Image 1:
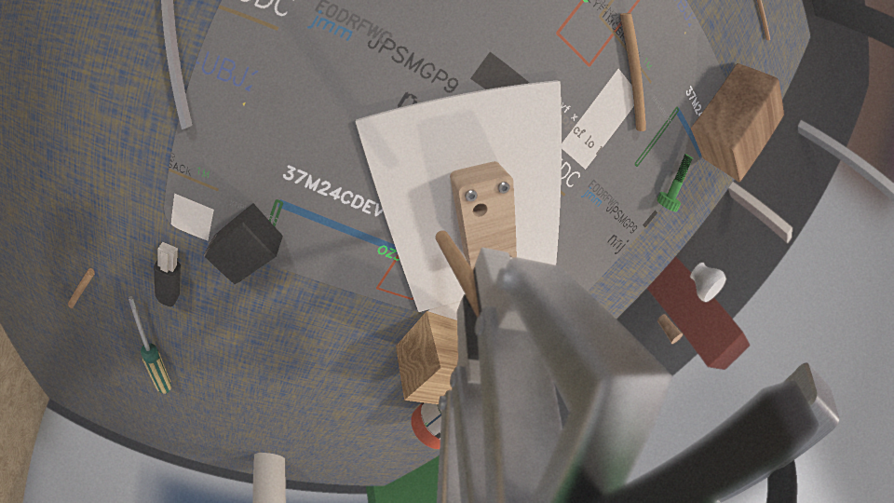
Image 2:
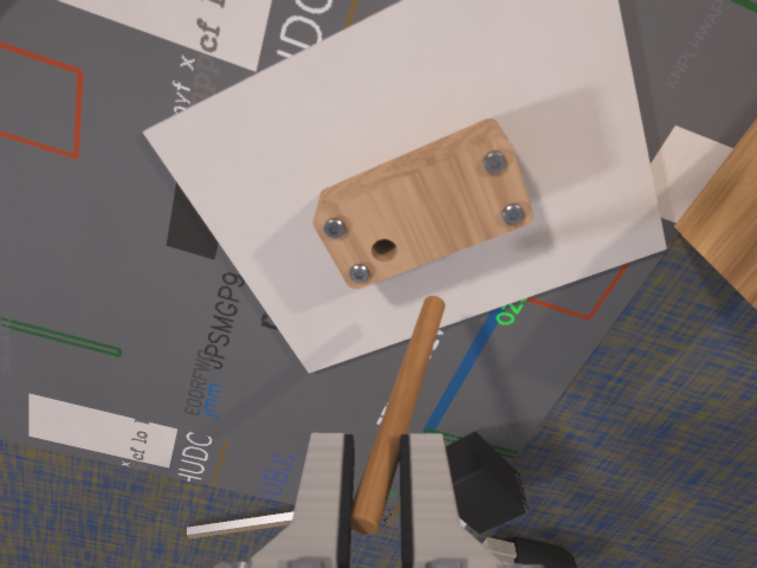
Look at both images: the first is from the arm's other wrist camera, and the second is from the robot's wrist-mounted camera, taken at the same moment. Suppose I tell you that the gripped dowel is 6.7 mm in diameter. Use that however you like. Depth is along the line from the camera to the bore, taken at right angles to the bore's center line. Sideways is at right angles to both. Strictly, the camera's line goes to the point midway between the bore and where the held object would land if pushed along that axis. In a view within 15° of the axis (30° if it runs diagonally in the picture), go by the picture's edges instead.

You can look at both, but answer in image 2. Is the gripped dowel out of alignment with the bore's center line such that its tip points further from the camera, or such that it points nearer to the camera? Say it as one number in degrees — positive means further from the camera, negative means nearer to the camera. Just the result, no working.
-3
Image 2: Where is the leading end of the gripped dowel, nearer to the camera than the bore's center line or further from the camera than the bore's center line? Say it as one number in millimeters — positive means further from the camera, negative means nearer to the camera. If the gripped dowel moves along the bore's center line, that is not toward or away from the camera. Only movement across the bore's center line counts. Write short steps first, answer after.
Image 2: tip at [434, 303], bore at [384, 250]
Image 1: tip at [441, 236], bore at [480, 210]
Let g be the gap along the axis, d the offset away from image 2's camera, and s the offset to the right in image 2
s ≈ 14.0 mm
In image 2 it looks 16.3 mm out along the axis: 0.48 g + 0.87 d - 0.08 s = 16.3
In image 1 it looks 1.4 mm out along the axis: 0.58 g - 0.51 d + 0.63 s = 1.4
Solving: g = 3.2 mm, d = 18.2 mm
Answer: 18.2
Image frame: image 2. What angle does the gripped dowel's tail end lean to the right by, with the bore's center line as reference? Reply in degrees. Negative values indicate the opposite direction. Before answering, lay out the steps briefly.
Tip at [434, 303]
50 mm back along its center line: [393, 431]
If it were straight, that would be at [451, 427]
The difference has a component of 58.1 px to the left
At about 4.28 px/mm, that's 58.1 / 4.28 = 13.6 mm
Its tail end leans asin(13.6 / 50) = 16° that way, so its tip points to the right
Answer: -16
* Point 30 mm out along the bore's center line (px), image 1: [501, 245]
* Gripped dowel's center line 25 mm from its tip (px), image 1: [453, 255]
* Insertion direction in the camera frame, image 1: [-0.22, -0.60, 0.77]
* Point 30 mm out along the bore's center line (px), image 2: [384, 308]
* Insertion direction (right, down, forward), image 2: [0.01, -0.54, 0.84]
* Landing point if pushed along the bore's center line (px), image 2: [433, 297]
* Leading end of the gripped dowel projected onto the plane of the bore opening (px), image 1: [440, 233]
